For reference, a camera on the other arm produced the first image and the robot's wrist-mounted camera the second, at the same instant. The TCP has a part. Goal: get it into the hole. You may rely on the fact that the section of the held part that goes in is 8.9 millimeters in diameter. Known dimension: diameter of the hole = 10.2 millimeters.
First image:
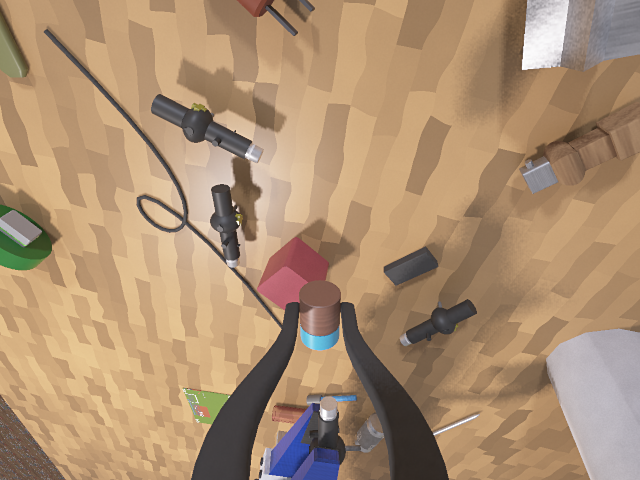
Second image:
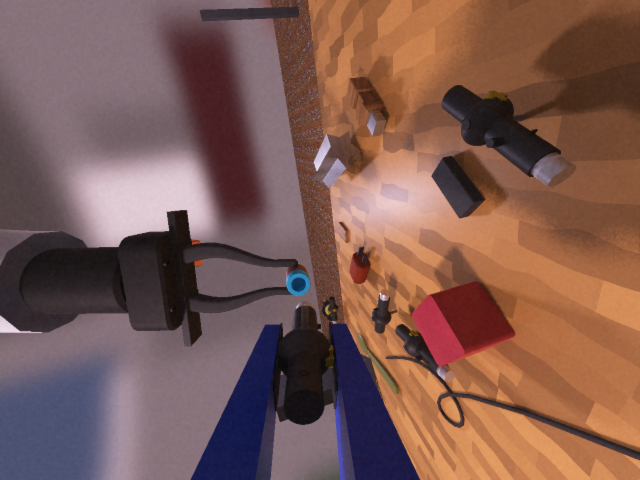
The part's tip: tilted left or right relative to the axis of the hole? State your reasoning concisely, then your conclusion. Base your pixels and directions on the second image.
Tip at (305, 308)
50 mm back along its center line: (304, 380)
If it were straight, that would be at (319, 378)
The difference has a component of 15.7 px left
At about 3.22 px/mm, that's 15.7 / 3.22 = 4.9 mm
Its back end leans asin(4.9 / 50) = 6° that way, so its tip points right
Answer: Right
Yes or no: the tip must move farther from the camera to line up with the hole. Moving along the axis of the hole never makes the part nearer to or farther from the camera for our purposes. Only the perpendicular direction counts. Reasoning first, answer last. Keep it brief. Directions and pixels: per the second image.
The second image: tip at (305, 308), hole at (298, 284)
The first image: tip at (328, 403), hole at (320, 335)
Let g be the gap along the axis, d the offset away from the second image's camera, and s the offset to the right in the second image
s ≈ 0.7 mm
In the second image it looks 12.6 mm out along the axis: 0.34 g + 0.94 d - 0.01 s = 12.6
In the first image it looks 32.9 mm out along the axis: 0.68 g - 0.11 d - 0.72 s = 32.9
Solving: g = 48.5 mm, d = -4.1 mm
Answer: Yes
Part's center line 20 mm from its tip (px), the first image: (328, 429)
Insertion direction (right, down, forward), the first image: [0.00, -0.85, -0.53]
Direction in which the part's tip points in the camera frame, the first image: [0.00, -0.90, -0.44]
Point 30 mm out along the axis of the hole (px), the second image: (302, 302)
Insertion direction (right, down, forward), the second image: [-0.15, -0.17, 0.97]
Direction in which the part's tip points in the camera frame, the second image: [-0.05, -0.18, 0.98]
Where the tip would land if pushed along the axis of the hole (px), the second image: (298, 278)
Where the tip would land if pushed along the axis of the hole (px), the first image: (330, 335)
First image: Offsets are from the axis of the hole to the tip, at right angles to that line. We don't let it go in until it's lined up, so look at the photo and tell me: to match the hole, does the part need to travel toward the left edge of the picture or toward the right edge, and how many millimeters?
Toward the left edge, 4.4 mm
